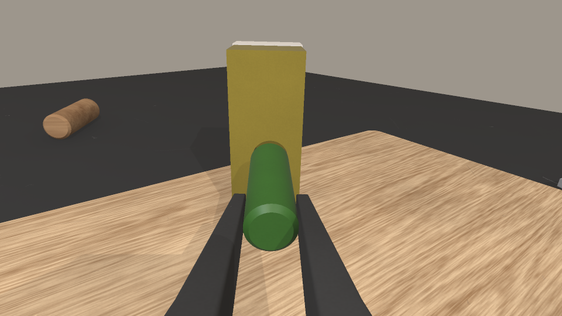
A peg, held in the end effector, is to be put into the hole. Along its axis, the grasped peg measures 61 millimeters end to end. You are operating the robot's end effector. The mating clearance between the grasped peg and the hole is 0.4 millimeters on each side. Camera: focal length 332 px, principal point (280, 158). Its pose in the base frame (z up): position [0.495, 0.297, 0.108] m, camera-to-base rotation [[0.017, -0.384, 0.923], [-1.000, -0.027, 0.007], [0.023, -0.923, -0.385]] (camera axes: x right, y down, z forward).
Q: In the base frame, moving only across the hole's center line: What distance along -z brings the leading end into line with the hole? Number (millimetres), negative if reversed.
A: 6.4
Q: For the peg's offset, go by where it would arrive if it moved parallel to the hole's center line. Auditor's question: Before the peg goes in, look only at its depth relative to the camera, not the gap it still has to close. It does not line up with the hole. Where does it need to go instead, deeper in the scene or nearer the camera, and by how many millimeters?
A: Deeper in the scene, 6.4 mm
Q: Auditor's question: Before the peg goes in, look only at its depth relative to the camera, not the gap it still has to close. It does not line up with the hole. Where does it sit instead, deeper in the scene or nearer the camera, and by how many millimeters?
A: Nearer the camera, 6.4 mm
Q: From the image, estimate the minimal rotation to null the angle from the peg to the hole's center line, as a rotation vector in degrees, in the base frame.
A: [0, 0, -1]
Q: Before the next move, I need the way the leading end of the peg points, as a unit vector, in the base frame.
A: [1.00, 0.06, 0.00]
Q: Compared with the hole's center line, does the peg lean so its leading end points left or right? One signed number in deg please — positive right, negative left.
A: -1
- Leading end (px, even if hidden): (269, 159)
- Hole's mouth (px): (269, 157)
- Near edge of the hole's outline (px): (270, 140)
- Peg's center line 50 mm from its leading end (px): (270, 214)
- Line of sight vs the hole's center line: 23°
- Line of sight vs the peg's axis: 23°
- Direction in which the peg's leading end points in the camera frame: [-0.04, -0.38, 0.92]
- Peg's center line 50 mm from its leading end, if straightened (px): (267, 214)
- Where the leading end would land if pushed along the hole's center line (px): (269, 146)
